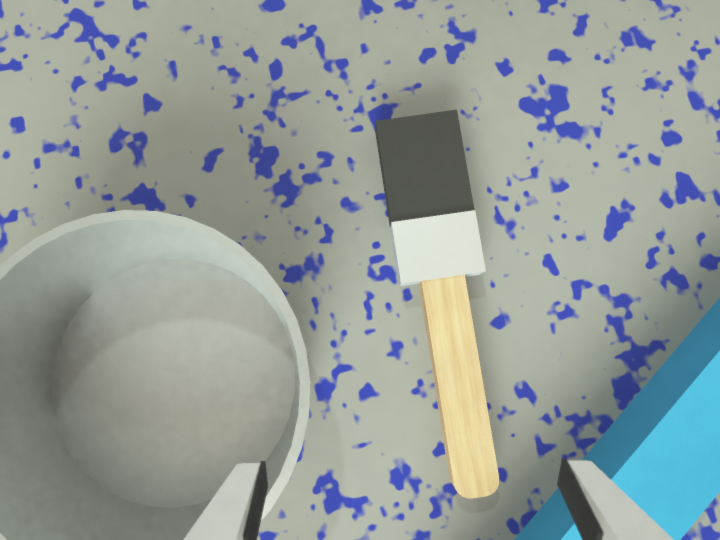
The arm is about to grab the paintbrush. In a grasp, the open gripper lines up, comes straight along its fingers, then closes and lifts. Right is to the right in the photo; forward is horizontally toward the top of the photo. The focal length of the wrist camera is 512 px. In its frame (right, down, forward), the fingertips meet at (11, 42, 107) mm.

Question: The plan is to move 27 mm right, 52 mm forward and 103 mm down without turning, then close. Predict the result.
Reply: It's held firmly, and lifts cleanly.

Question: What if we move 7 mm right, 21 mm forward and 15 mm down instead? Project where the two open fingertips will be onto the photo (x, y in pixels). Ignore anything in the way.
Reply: (310, 366) and (562, 364)
